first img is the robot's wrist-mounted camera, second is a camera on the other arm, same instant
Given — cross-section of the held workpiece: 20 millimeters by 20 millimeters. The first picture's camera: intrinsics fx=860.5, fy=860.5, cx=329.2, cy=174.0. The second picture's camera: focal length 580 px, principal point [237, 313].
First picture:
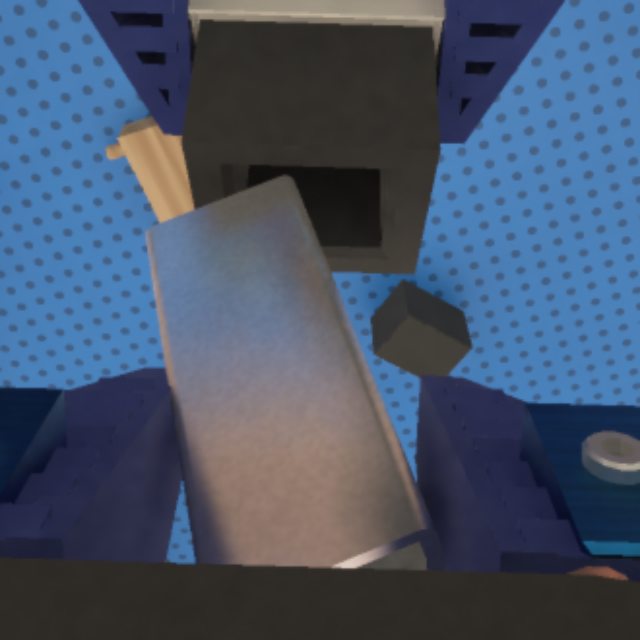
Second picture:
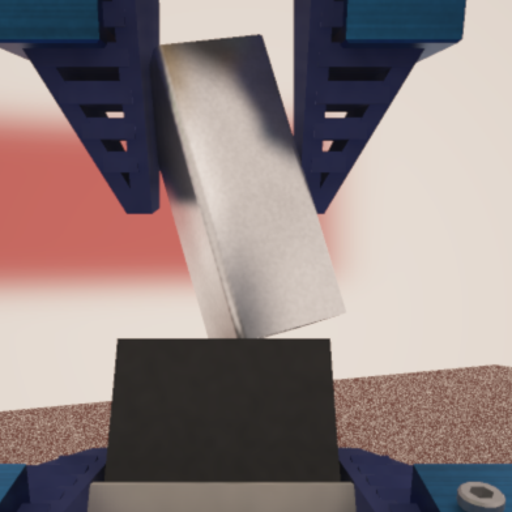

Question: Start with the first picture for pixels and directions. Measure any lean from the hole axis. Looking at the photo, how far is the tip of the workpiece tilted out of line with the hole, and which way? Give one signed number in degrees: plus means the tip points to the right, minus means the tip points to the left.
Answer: -15°

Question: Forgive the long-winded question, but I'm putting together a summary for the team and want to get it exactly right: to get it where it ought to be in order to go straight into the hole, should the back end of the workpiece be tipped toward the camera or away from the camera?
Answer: Away

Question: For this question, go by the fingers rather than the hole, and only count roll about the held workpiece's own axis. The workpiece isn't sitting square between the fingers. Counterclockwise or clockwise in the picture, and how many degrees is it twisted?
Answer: Counterclockwise, 17°

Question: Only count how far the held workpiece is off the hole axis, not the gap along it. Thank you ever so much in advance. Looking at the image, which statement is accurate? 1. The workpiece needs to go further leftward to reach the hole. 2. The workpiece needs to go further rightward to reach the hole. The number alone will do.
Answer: 2

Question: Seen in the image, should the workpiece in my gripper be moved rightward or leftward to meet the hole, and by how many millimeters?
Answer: Rightward, 8.9 mm

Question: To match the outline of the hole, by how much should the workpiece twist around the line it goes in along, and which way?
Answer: Clockwise, 14°.

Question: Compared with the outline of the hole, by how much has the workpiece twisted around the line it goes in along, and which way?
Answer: Anticlockwise, 14°.

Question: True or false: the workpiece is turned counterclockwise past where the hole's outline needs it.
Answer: True
